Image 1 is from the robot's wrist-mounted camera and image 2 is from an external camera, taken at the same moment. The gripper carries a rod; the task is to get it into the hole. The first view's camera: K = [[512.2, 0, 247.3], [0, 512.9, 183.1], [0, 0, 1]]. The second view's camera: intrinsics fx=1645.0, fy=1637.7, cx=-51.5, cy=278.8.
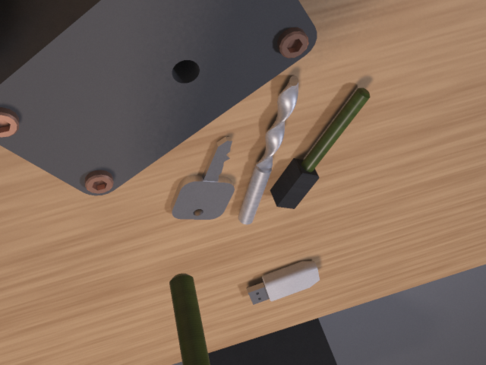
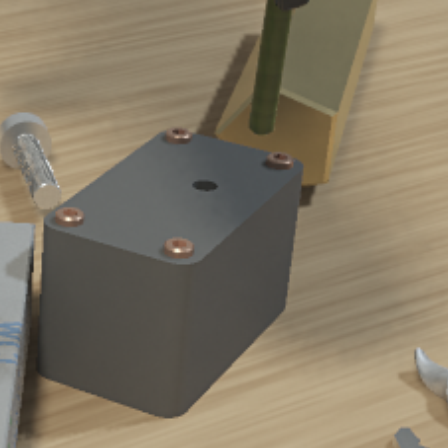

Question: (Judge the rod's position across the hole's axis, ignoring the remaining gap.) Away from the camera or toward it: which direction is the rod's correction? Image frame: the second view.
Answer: Away from the camera.
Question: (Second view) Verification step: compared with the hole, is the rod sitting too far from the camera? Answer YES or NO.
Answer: NO
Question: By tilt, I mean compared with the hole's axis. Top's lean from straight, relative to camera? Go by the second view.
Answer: 7° toward the camera.
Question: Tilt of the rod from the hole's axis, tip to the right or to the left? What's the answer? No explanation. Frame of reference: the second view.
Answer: left
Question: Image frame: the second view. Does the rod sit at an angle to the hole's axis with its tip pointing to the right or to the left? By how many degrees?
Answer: 2° left
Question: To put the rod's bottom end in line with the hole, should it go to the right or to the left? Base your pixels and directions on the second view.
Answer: left
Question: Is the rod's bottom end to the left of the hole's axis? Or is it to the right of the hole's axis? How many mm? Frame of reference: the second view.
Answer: 10.5 mm right
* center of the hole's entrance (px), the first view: (185, 71)
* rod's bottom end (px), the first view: (180, 276)
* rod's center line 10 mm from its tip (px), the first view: (188, 321)
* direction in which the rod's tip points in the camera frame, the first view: [-0.23, -0.80, 0.55]
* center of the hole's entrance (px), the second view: (205, 185)
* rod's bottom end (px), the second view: (260, 131)
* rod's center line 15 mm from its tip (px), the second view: (270, 65)
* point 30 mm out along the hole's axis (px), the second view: (217, 62)
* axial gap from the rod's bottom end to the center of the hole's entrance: 27.7 mm
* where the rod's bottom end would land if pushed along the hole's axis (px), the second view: (246, 251)
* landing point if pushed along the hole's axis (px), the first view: (158, 182)
